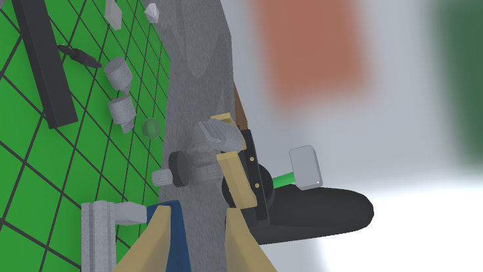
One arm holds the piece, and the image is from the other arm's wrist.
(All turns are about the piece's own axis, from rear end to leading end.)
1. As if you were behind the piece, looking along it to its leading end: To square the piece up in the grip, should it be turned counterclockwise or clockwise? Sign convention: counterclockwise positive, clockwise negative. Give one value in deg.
26.2
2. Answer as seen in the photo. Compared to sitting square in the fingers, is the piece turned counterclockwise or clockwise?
counterclockwise
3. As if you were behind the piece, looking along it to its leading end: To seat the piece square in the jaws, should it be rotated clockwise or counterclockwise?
counterclockwise
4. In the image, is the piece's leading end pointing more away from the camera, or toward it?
toward
